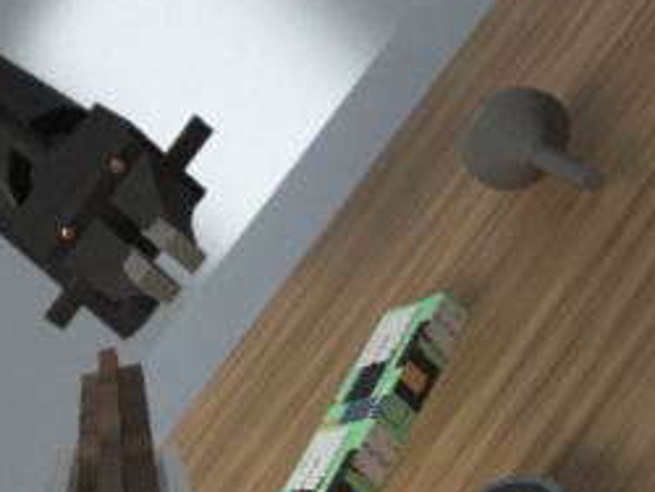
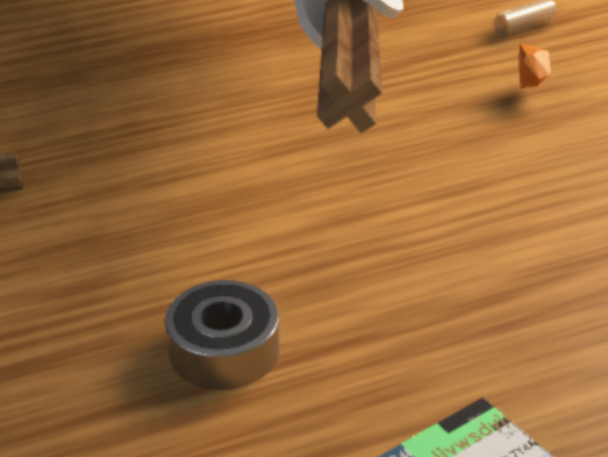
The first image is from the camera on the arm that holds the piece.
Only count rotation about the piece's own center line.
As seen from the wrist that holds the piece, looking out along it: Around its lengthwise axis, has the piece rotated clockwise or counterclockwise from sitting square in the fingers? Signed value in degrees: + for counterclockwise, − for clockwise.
+12
